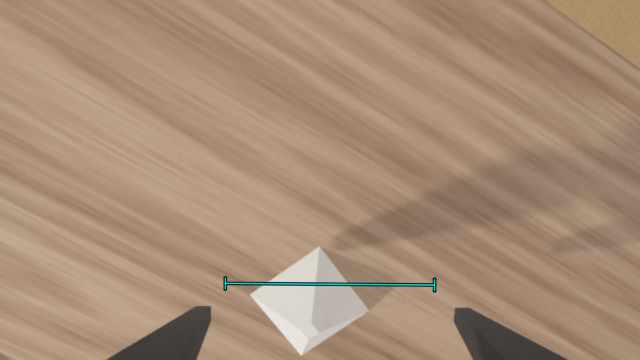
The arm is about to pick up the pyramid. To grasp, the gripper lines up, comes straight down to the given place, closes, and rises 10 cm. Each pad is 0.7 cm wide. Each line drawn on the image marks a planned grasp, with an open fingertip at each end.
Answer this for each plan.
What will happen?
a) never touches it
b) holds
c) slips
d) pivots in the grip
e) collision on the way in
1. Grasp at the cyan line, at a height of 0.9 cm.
c
